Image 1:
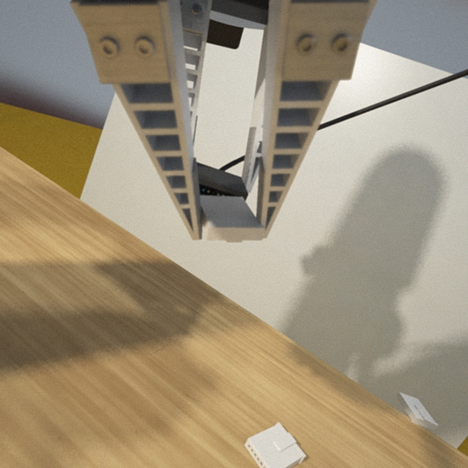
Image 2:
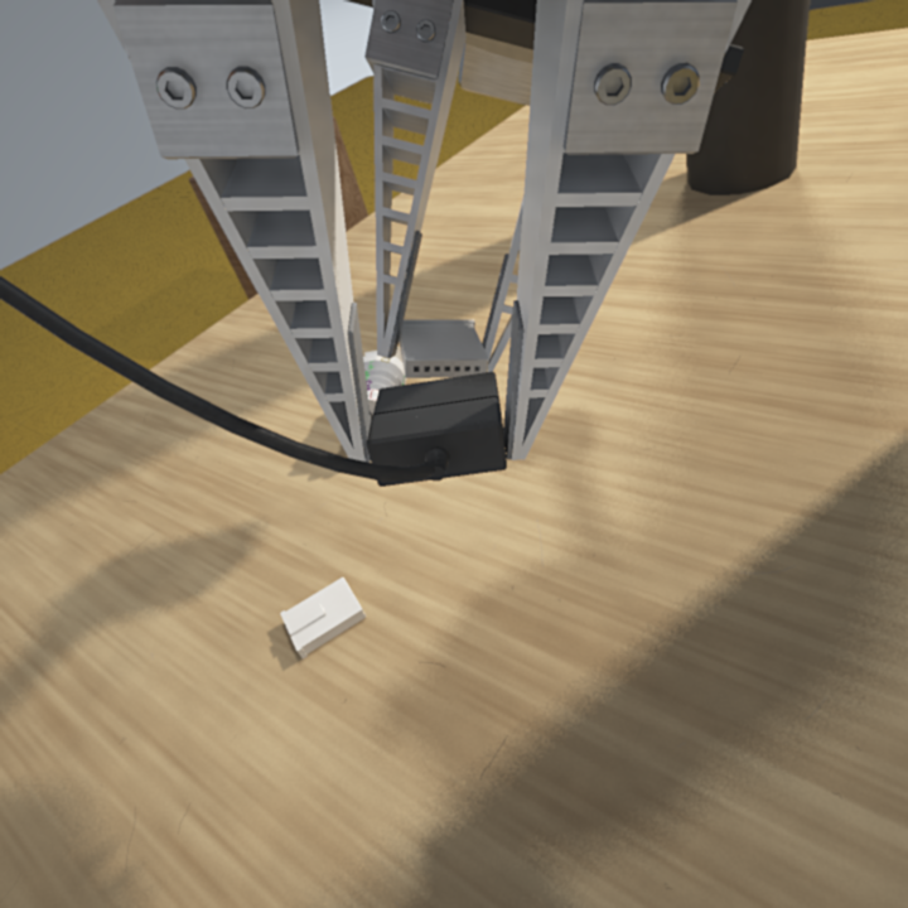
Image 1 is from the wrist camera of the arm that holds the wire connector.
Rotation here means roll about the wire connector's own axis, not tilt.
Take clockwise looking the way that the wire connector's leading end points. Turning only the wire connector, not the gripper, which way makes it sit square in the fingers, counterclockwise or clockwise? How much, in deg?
counterclockwise, 10.3°
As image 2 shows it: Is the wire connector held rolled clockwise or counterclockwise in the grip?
counterclockwise
